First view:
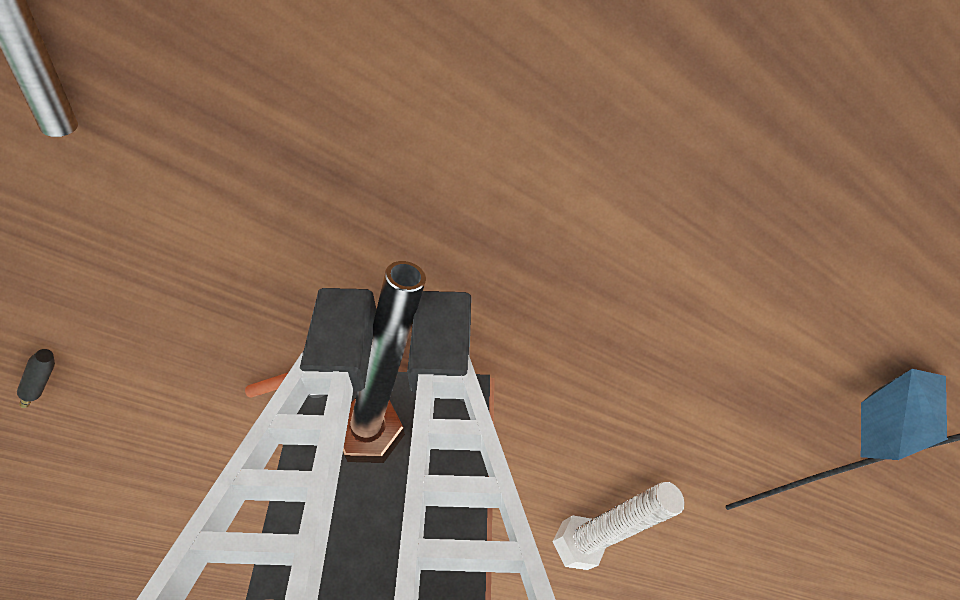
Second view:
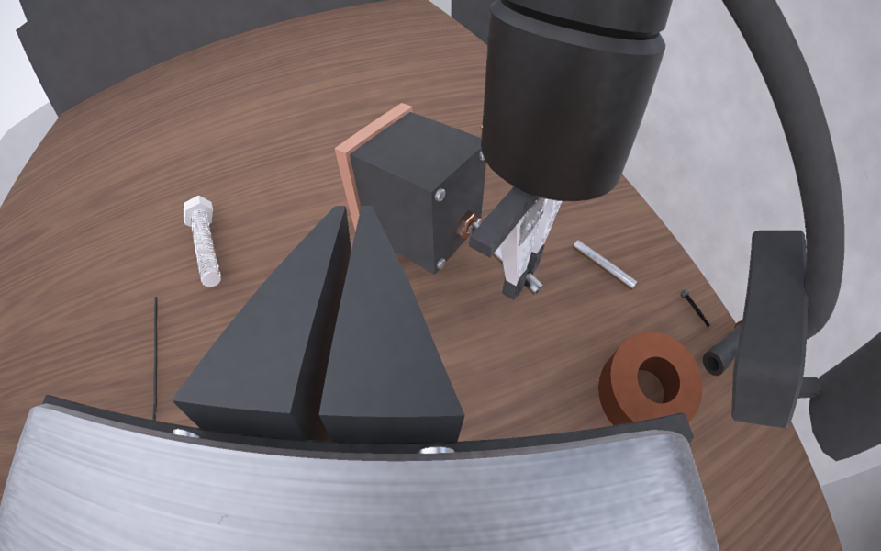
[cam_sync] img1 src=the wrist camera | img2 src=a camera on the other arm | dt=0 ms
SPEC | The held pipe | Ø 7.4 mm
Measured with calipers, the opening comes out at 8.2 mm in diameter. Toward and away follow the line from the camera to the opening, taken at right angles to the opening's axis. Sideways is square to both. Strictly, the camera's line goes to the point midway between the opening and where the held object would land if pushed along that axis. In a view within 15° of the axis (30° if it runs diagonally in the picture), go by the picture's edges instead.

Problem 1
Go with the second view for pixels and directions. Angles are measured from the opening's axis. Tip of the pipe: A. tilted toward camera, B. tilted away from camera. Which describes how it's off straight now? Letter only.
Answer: B
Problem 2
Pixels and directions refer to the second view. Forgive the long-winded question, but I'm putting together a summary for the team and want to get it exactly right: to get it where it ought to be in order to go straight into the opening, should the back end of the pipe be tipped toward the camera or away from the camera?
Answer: Away
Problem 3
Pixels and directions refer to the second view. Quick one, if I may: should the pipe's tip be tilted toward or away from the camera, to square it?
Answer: Toward
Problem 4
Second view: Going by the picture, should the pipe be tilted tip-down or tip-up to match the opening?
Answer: tip-down
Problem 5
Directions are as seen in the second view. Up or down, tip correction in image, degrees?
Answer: Down 14°
